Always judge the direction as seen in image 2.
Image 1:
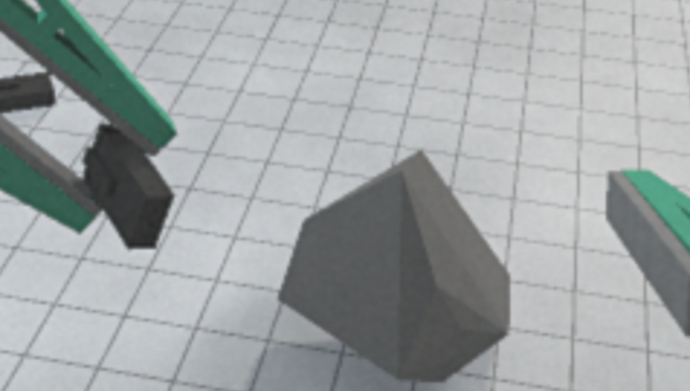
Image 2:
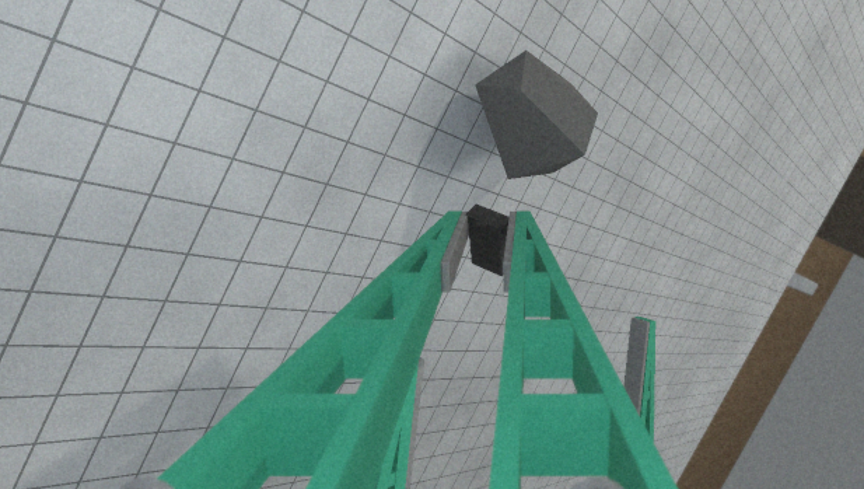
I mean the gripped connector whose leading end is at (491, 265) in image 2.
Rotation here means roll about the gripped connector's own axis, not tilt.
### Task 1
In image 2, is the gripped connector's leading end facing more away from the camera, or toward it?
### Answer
Away
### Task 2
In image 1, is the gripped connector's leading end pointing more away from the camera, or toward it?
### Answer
Toward
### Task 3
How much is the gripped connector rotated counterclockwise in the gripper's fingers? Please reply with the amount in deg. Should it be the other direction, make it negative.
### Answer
-30
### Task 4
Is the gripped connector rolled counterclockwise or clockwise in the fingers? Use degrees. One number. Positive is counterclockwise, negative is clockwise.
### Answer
-30
